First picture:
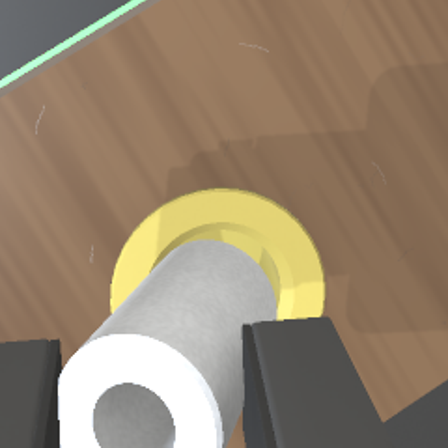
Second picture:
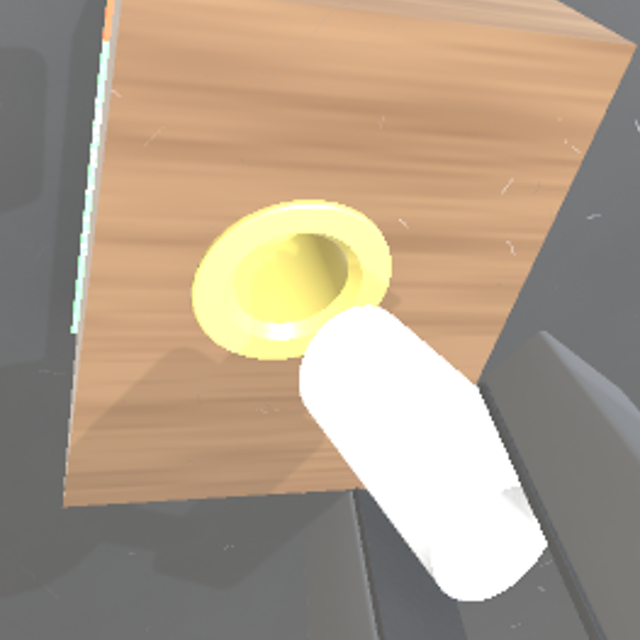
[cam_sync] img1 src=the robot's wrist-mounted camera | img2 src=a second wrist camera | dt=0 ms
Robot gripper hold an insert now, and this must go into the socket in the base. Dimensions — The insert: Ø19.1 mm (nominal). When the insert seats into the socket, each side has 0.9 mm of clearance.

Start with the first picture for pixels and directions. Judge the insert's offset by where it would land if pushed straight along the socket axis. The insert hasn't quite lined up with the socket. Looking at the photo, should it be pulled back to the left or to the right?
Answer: It should be pulled back to the right.

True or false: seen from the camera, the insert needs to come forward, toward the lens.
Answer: False

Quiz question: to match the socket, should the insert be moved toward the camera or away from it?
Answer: Away from it

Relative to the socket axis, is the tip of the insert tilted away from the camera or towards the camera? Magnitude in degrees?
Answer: Away, 5 deg

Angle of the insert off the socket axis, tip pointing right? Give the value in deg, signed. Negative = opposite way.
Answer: 20

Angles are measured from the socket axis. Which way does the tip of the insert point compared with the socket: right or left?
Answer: Right

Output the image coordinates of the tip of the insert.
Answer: (211, 305)

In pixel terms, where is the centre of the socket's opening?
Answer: (220, 296)

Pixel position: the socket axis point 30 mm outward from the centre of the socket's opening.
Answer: (243, 400)

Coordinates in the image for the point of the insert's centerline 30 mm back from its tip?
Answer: (133, 426)

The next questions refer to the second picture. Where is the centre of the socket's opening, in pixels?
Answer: (294, 288)

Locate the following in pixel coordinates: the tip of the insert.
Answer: (353, 364)

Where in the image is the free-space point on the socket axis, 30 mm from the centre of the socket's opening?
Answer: (349, 460)

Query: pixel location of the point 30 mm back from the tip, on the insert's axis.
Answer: (503, 524)

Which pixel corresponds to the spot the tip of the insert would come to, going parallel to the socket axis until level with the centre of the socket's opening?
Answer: (325, 290)

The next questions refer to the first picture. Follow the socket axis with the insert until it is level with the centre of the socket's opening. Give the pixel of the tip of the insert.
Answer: (203, 265)
